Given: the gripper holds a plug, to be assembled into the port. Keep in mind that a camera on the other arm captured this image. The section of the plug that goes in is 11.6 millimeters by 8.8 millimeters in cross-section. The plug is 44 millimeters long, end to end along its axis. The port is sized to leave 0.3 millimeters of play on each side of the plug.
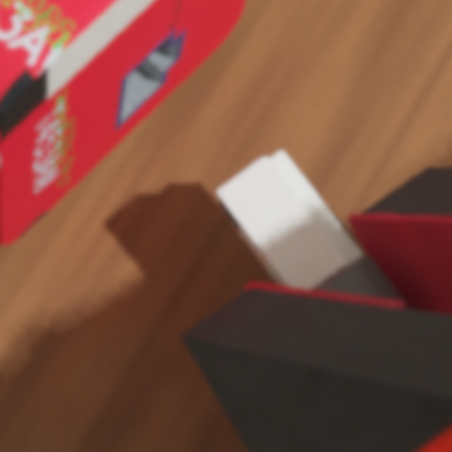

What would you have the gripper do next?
Swing the plug's back end 12 degrees up in the image, pivoting on its tip. Turn it 15 degrees clockwise, as seen from its back end. Move the plug 0.2 cm up in the image and 0.1 cm away from the camera. Then push it straight in.
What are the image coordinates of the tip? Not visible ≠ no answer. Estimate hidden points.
(242, 182)
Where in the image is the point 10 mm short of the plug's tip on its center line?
(295, 252)
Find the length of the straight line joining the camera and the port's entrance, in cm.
19.8 cm
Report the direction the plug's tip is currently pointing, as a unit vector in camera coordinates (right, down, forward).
[-0.57, -0.79, 0.24]
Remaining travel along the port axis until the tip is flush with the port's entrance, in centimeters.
1.6 cm
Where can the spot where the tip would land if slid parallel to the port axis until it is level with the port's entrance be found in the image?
(134, 90)
